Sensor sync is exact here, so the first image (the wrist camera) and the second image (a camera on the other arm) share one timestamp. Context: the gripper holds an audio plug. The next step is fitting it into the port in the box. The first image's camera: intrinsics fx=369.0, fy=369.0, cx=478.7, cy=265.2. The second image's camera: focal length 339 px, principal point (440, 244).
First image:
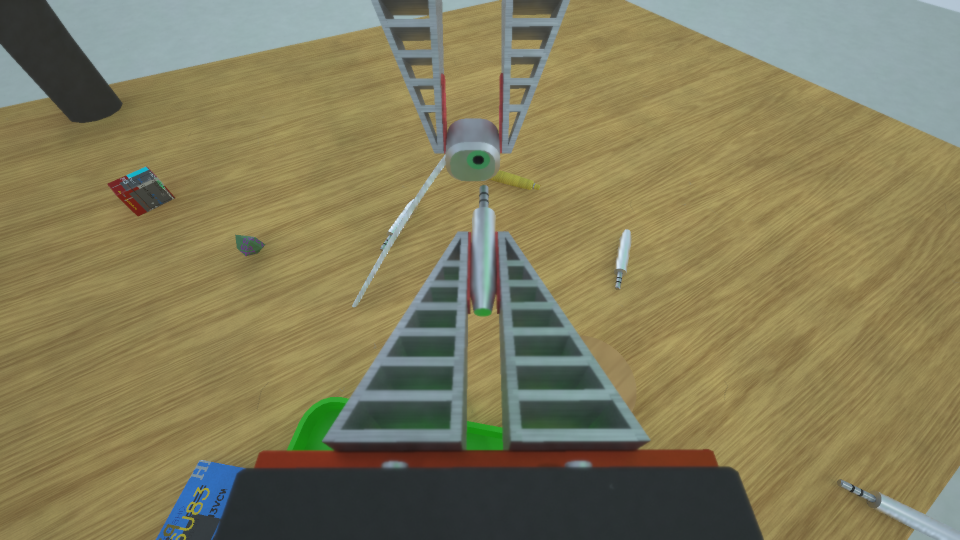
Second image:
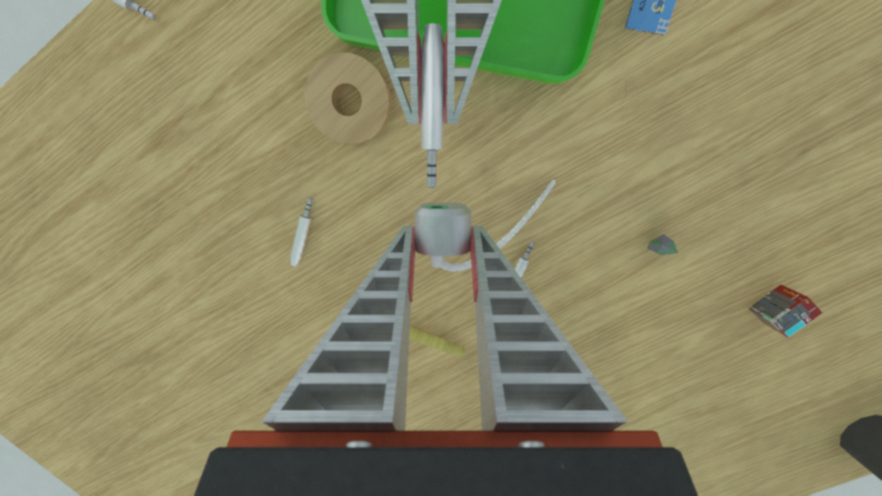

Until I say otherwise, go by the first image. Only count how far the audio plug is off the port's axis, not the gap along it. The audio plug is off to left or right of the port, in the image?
Right
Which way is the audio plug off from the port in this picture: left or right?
right
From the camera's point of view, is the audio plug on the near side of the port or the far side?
The far side.
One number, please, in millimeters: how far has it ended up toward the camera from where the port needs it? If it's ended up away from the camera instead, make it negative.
-8 mm
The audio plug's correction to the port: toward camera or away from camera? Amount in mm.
Toward camera, 8 mm.
